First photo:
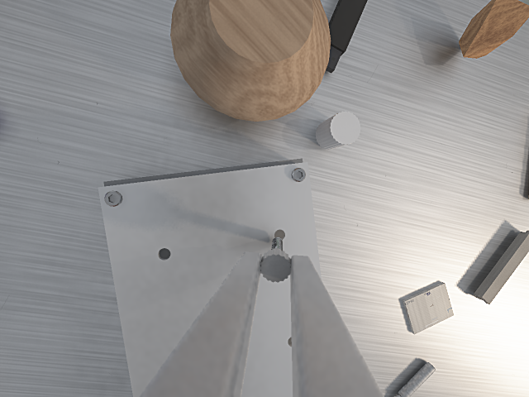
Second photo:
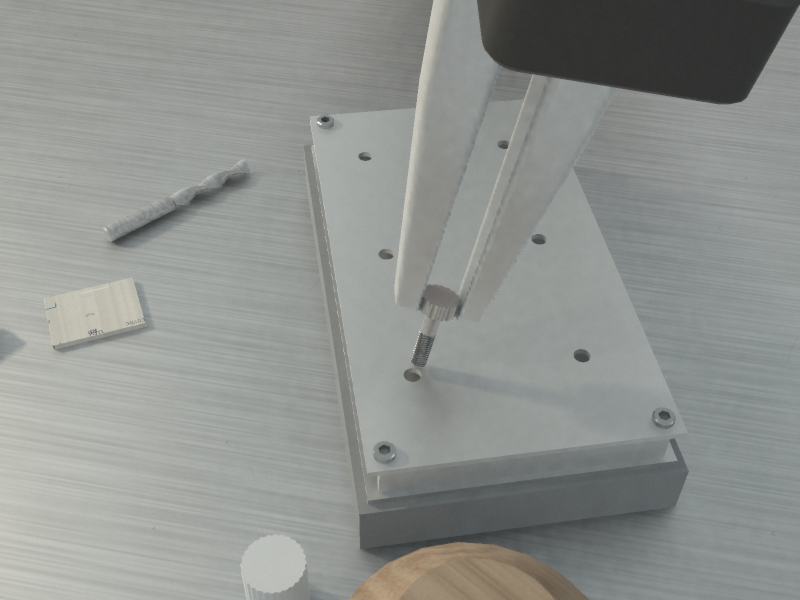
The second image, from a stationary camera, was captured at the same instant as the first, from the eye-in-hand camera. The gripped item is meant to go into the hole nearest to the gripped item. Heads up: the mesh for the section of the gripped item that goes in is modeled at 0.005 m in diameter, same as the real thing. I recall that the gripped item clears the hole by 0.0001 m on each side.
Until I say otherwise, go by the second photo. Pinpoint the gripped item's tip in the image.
[417, 362]
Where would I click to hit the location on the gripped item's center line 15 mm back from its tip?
[431, 322]
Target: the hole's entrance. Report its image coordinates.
[412, 374]
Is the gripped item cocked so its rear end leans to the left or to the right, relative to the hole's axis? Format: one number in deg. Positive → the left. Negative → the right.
-13
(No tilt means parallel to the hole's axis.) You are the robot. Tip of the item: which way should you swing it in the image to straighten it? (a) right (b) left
a
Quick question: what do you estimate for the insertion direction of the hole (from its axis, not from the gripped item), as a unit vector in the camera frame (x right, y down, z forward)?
[-0.02, 0.69, 0.72]
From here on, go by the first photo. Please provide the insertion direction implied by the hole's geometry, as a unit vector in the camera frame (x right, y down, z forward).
[-0.18, -0.04, 0.98]
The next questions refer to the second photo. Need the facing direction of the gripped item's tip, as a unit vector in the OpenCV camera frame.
[-0.26, 0.82, 0.52]
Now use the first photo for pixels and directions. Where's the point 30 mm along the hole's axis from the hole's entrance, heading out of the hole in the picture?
[299, 249]
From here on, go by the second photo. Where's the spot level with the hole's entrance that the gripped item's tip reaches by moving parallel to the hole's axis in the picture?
[417, 367]
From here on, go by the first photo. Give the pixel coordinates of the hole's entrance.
[279, 235]
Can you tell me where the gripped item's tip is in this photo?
[277, 241]
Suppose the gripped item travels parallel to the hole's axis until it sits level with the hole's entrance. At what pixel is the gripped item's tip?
[276, 240]
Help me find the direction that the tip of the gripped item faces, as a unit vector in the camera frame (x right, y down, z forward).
[0.07, -0.27, 0.96]
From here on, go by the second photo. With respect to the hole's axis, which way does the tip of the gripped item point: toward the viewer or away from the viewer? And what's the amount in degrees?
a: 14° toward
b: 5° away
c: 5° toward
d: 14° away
a
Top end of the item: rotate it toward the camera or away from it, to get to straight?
Toward
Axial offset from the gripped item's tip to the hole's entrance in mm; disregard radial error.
2.3 mm
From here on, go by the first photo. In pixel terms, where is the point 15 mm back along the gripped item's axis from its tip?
[276, 257]
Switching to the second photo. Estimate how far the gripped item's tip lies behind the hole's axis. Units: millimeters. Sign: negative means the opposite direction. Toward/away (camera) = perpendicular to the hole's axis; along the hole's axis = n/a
2.8
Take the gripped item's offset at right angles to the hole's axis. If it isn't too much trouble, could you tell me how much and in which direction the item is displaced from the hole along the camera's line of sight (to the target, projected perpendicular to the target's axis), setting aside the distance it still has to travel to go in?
2.8 mm away from the camera
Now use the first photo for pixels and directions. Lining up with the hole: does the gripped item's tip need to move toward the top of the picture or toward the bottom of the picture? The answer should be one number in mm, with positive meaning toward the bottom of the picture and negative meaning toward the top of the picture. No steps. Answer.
-2.7
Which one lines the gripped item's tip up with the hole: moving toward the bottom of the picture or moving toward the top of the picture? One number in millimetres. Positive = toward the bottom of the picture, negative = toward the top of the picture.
-2.7
